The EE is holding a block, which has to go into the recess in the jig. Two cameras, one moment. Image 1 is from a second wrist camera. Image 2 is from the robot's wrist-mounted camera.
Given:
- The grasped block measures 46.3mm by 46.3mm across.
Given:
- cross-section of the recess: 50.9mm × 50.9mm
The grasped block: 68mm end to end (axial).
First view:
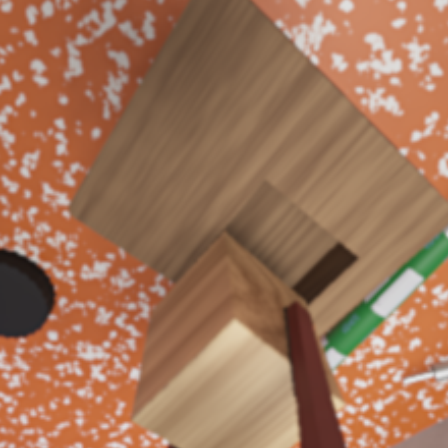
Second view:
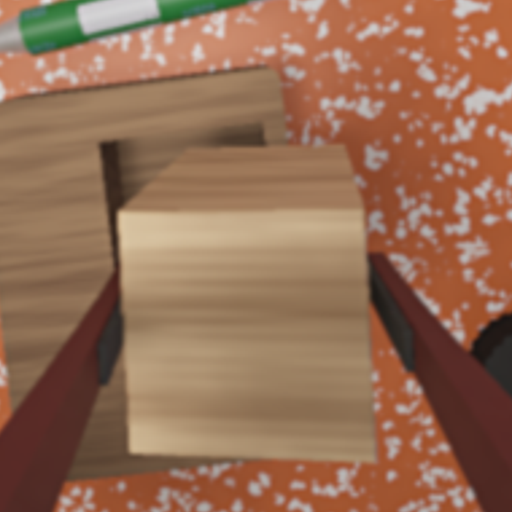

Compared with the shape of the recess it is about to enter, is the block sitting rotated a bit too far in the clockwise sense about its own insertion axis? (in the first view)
Yes
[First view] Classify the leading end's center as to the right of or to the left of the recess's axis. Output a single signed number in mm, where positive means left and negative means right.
18.4
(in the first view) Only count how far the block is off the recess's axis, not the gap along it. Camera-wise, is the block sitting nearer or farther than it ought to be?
farther
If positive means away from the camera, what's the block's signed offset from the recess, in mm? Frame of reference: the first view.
+15.0 mm
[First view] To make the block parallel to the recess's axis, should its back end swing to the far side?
yes
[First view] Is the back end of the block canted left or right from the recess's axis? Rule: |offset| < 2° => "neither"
right
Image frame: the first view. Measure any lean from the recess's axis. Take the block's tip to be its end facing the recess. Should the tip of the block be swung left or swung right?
It should be swung right.
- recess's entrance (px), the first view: [271, 266]
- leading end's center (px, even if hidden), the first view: [228, 305]
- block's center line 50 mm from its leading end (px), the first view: [235, 376]
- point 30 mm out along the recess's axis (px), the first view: [275, 306]
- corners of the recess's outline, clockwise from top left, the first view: [265, 179], [359, 258], [277, 335], [186, 274]
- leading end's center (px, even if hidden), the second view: [269, 224]
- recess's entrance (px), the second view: [190, 213]
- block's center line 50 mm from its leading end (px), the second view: [253, 294]
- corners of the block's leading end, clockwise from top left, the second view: [189, 150], [342, 146], [350, 301], [197, 300]
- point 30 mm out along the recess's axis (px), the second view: [181, 245]
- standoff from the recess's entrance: 6.2 mm
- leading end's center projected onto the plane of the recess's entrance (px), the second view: [268, 218]
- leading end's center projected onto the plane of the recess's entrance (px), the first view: [229, 297]
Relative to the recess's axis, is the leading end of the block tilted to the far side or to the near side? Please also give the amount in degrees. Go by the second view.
near side, 1°
